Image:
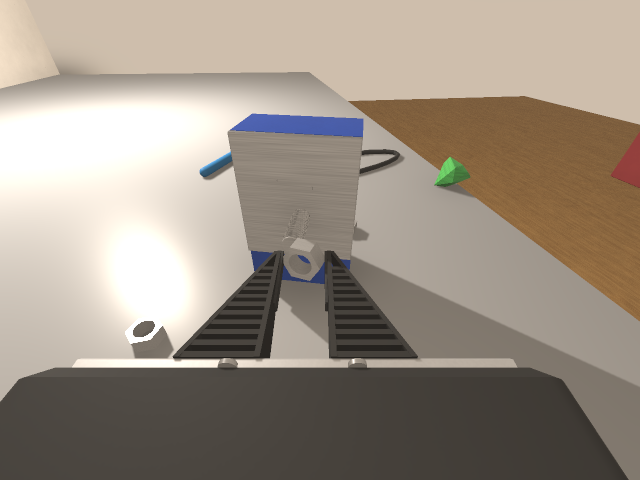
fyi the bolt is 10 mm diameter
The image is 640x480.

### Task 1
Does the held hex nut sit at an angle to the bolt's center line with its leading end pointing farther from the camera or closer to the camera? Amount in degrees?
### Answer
0°

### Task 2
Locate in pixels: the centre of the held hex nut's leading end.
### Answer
(307, 253)

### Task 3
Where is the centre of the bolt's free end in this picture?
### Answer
(291, 245)

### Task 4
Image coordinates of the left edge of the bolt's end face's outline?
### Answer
(281, 242)

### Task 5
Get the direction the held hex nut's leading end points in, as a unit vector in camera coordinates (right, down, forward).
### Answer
[0.35, -0.51, 0.79]

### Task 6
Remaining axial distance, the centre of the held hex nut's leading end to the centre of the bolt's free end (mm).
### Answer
5 mm

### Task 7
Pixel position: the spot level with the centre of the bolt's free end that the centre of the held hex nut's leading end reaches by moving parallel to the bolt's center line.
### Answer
(309, 247)
